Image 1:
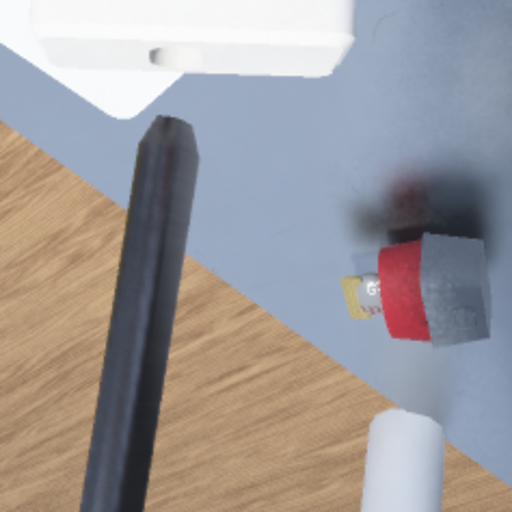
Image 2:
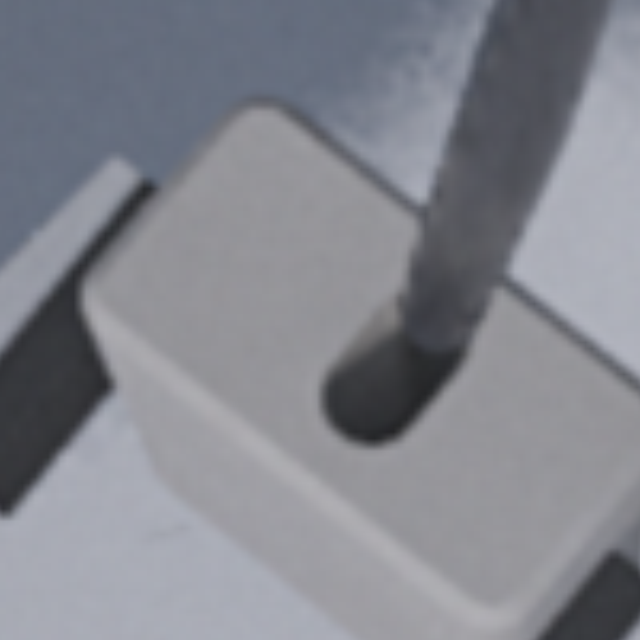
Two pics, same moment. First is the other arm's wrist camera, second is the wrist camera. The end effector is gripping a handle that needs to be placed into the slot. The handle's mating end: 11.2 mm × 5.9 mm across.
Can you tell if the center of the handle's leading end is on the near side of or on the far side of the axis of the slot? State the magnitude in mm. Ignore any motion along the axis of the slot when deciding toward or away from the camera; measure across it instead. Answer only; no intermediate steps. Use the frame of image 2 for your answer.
far side, 3.7 mm

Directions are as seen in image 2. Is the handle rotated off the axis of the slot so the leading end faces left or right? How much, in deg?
left, 5°

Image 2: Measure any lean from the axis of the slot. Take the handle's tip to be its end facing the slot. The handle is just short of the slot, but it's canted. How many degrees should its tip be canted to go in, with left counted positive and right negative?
-5°

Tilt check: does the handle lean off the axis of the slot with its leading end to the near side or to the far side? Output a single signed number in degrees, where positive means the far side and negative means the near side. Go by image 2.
5

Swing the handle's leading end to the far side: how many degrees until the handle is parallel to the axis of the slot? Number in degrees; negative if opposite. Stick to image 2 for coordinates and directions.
-5

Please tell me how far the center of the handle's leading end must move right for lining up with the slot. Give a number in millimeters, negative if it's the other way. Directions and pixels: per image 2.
-4.0

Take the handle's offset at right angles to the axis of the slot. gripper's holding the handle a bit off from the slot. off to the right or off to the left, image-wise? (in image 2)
to the right

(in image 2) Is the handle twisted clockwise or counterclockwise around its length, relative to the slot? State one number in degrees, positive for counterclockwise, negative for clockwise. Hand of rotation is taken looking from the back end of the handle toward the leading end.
24
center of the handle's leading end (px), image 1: (174, 121)
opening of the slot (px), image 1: (178, 57)
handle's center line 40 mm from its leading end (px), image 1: (125, 429)
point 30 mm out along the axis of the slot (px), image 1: (170, 299)
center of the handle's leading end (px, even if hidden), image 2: (447, 280)
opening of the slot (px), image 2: (396, 367)
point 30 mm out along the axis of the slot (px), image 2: (380, 241)
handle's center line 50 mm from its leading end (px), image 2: (520, 97)
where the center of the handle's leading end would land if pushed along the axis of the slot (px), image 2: (449, 309)
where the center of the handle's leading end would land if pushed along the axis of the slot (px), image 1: (176, 66)

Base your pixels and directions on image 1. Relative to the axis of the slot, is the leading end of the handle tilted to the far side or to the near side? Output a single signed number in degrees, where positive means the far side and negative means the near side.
0
